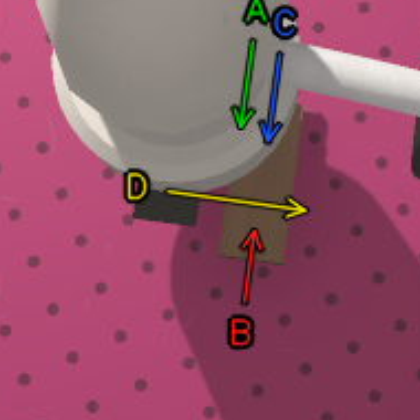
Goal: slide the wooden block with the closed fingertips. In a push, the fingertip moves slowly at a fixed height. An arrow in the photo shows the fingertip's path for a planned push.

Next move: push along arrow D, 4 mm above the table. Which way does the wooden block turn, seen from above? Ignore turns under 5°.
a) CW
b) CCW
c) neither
b
